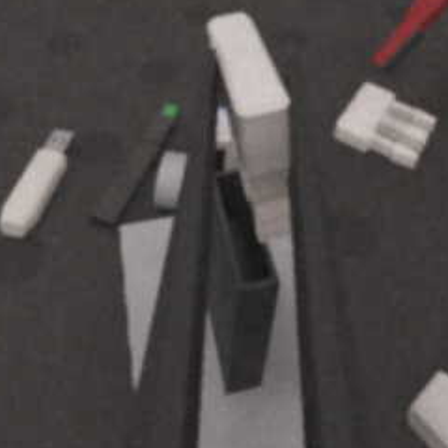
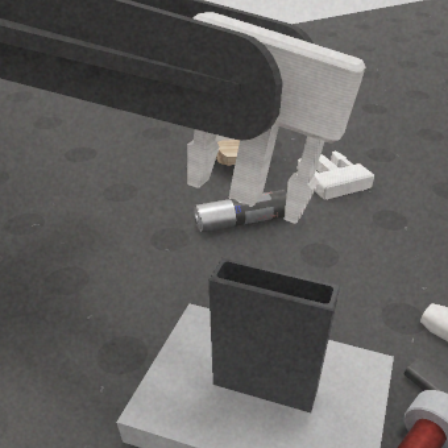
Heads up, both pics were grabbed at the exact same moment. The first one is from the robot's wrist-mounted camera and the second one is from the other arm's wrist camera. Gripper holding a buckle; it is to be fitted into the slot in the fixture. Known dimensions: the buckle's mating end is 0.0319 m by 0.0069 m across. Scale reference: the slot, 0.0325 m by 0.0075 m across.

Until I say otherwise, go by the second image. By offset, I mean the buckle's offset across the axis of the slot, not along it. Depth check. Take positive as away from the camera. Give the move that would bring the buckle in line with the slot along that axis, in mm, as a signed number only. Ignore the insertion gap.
-3
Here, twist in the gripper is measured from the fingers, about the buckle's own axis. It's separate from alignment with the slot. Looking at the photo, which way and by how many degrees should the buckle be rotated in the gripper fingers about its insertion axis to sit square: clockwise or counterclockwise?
clockwise, 13°
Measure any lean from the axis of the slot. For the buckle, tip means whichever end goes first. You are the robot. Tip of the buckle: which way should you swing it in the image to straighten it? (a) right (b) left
a
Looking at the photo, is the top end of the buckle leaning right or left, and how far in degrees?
Right, 10°
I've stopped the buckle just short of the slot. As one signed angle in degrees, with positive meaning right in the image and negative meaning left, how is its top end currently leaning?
10°
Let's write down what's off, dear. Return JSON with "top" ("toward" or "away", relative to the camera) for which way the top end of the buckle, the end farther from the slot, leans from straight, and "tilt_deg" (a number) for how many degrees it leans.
{"top": "away", "tilt_deg": 6}
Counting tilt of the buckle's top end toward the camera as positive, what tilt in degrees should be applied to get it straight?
6°
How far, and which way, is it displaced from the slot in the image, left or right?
9 mm left
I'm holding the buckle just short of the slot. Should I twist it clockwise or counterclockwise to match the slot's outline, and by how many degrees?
Counterclockwise, 2 degrees.
